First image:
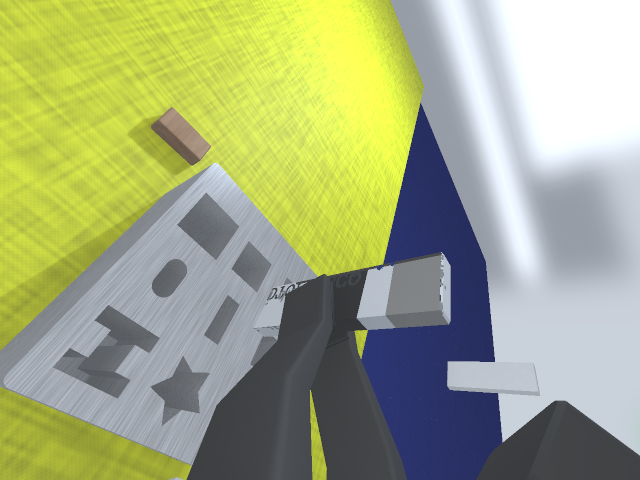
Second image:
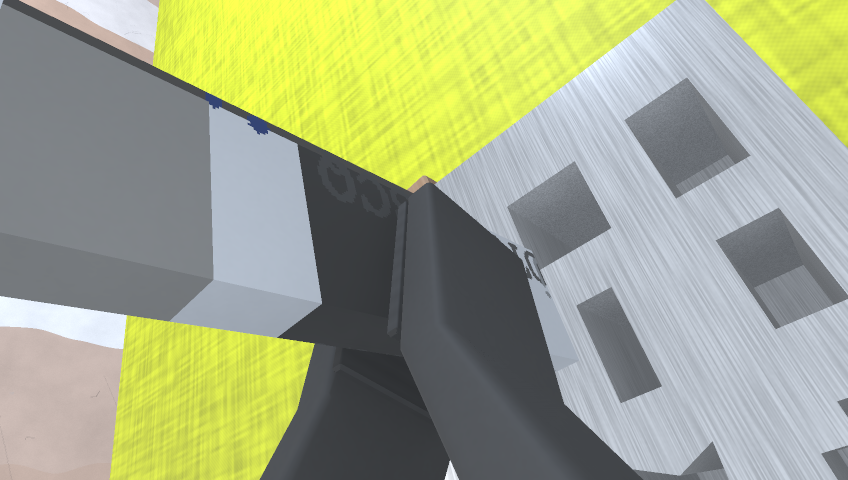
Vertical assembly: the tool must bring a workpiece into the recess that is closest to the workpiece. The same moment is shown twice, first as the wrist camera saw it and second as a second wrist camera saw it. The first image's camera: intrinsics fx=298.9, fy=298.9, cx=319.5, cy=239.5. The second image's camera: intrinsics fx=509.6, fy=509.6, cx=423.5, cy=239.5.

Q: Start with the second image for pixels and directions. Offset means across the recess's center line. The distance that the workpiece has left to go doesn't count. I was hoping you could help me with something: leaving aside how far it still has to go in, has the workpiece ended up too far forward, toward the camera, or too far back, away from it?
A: back
